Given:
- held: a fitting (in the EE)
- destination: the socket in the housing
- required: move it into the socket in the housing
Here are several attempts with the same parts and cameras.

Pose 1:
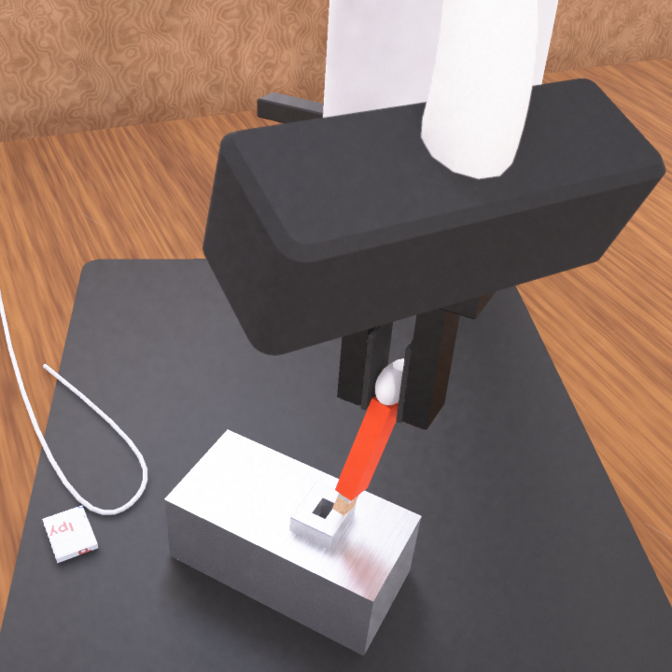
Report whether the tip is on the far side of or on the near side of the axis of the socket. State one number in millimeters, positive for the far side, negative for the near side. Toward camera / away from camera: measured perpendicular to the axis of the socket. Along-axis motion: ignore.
-3

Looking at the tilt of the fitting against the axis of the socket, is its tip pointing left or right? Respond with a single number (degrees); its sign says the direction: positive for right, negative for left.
-14

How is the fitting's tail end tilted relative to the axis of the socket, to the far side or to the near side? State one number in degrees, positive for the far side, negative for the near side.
15

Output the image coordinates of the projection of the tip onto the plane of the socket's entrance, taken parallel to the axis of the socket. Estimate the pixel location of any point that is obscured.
(341, 517)

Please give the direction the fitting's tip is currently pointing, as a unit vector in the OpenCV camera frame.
[-0.32, 0.86, 0.39]

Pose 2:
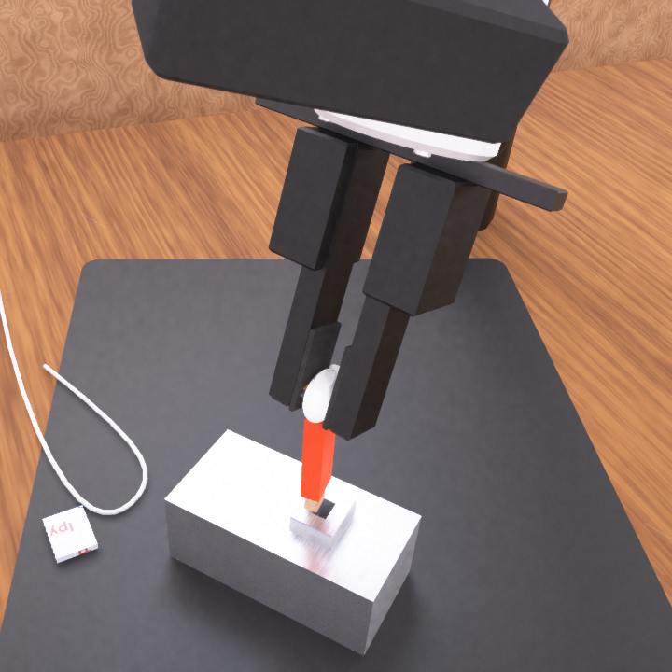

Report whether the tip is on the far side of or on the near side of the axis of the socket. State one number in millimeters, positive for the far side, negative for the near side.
2

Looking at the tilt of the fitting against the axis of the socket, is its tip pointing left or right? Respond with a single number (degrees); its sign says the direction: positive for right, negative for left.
0

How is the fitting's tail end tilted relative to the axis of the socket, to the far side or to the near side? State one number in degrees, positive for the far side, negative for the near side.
0

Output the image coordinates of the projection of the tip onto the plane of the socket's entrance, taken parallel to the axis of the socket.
(314, 503)

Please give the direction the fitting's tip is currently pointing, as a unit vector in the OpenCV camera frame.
[-0.07, 0.78, 0.63]

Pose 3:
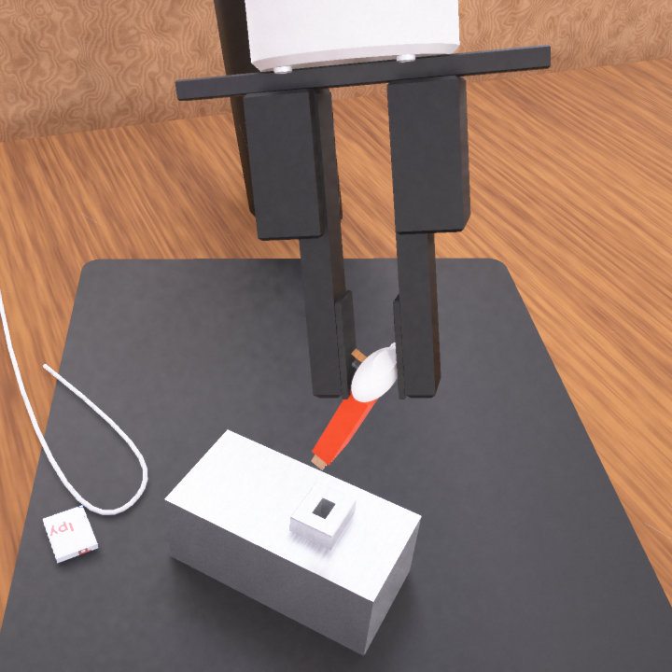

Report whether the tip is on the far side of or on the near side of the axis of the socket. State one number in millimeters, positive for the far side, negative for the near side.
0

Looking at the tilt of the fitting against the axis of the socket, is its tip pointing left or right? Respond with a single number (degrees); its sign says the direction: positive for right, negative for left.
-15

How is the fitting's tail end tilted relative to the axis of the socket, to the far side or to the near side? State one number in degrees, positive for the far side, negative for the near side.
-13

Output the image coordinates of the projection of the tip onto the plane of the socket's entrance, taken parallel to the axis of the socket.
(318, 507)

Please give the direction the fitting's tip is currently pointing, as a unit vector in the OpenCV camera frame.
[-0.31, 0.58, 0.76]

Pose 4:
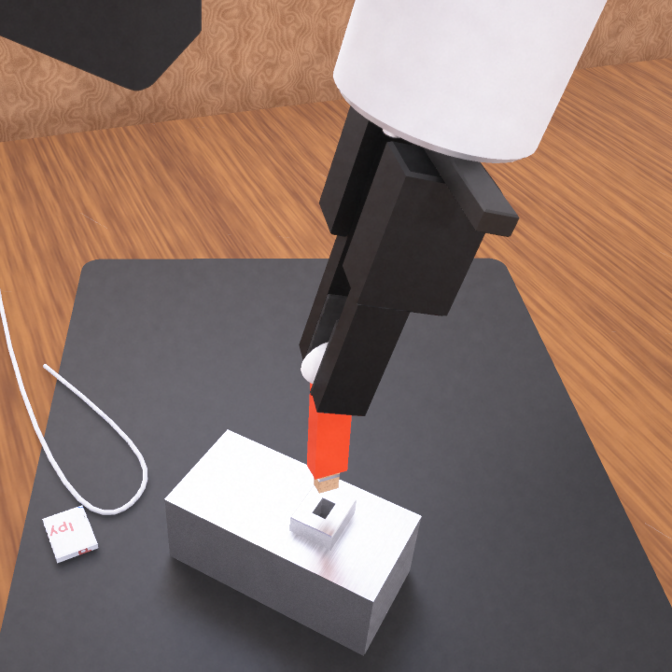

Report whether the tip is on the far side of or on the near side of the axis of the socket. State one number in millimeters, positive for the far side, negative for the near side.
0

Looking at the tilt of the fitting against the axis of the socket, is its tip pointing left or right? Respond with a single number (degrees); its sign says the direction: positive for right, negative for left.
2

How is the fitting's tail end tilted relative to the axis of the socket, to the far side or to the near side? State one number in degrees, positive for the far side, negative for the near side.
5

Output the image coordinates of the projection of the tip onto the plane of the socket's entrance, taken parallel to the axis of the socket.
(323, 508)

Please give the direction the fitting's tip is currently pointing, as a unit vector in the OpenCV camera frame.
[-0.05, 0.83, 0.56]

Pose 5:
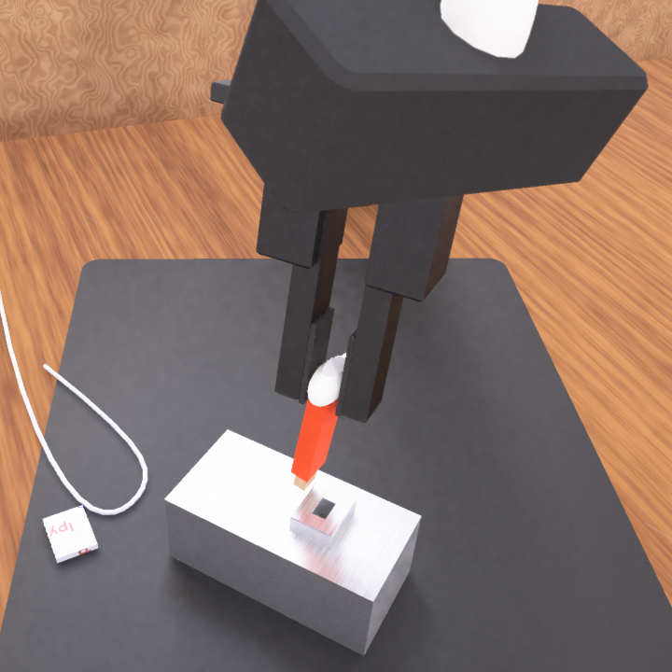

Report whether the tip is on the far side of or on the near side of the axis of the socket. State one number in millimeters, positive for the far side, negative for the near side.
10

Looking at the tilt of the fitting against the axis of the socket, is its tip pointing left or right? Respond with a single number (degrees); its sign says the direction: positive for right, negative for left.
-7

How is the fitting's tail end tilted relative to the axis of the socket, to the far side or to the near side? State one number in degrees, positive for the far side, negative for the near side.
-3

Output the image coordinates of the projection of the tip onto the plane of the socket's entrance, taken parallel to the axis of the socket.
(303, 486)

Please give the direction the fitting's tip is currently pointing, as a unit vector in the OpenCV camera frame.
[-0.19, 0.73, 0.66]

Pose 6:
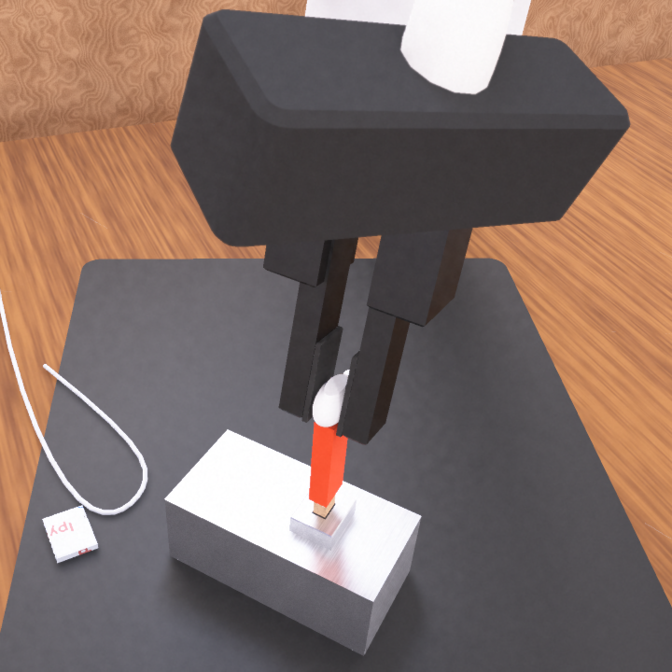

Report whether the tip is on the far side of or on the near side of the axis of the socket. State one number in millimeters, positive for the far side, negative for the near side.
0

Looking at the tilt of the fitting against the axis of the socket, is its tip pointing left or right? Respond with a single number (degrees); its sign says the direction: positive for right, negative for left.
0

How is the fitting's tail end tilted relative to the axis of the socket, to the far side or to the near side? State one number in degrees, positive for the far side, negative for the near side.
0

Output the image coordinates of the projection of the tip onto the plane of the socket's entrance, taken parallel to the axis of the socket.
(323, 508)

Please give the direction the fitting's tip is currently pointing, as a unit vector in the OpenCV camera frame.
[-0.07, 0.78, 0.62]

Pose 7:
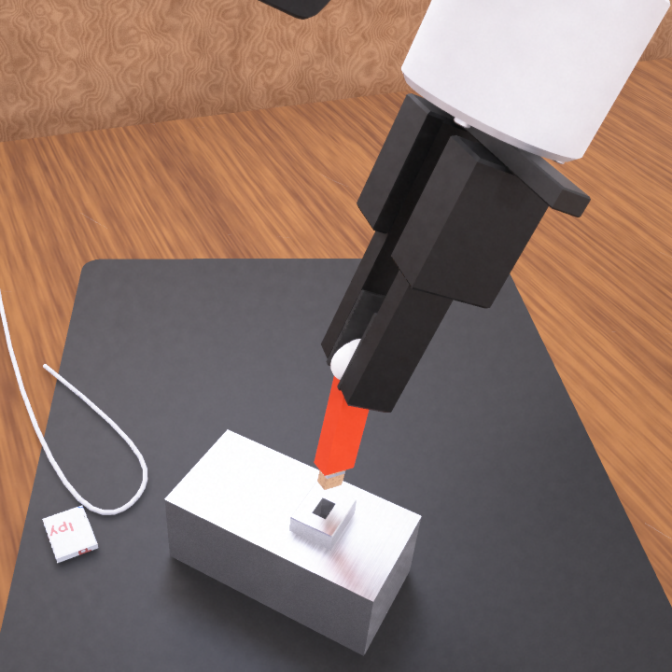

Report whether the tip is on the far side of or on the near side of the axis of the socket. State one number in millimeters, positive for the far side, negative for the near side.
3

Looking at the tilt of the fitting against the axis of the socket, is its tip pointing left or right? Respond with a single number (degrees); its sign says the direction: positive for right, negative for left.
-6

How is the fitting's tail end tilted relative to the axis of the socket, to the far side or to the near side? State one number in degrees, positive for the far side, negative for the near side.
7

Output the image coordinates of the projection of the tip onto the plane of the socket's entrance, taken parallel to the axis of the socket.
(327, 502)

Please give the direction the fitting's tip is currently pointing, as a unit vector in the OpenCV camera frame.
[-0.19, 0.83, 0.52]

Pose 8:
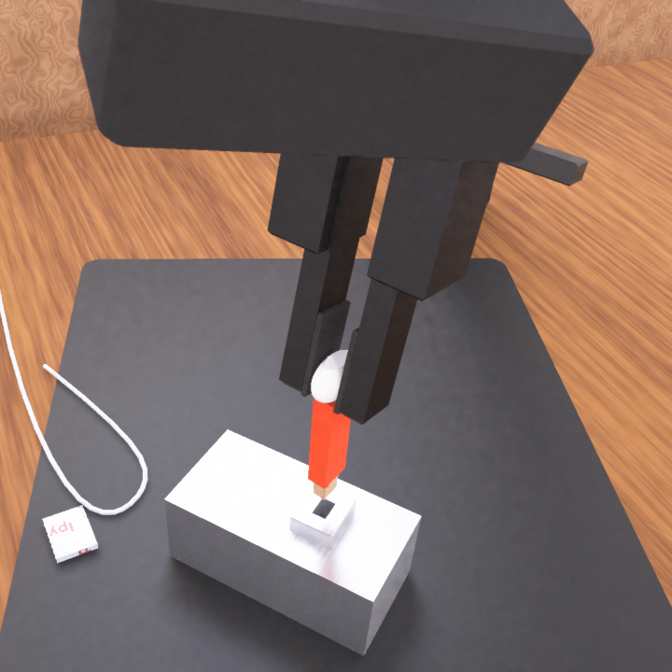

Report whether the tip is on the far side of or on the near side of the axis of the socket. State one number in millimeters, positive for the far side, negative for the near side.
-2

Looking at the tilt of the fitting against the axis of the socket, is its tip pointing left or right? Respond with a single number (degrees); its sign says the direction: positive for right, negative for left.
0

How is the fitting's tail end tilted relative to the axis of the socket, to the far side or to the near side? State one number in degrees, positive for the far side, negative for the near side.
0

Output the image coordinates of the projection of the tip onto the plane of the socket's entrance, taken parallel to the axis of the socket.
(322, 513)

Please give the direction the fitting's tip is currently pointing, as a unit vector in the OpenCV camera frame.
[-0.07, 0.78, 0.62]
